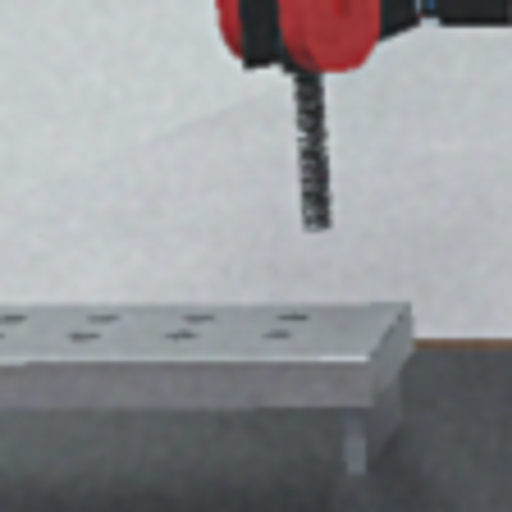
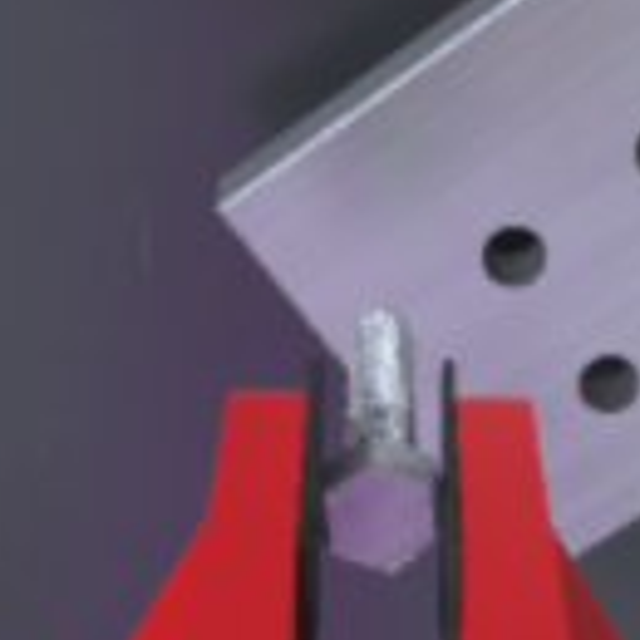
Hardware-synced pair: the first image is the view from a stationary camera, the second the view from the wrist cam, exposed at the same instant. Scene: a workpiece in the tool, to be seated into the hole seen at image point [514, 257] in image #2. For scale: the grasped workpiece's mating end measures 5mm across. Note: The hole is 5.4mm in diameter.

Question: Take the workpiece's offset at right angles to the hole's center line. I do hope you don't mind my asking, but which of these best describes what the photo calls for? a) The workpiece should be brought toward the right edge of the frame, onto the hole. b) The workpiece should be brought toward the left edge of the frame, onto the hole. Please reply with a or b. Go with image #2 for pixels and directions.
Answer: a
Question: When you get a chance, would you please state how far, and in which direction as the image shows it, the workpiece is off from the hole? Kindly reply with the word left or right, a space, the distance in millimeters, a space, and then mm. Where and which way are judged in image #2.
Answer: left 11 mm
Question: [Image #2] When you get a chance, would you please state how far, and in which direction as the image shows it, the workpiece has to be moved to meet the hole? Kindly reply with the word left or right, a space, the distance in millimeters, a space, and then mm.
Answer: right 11 mm
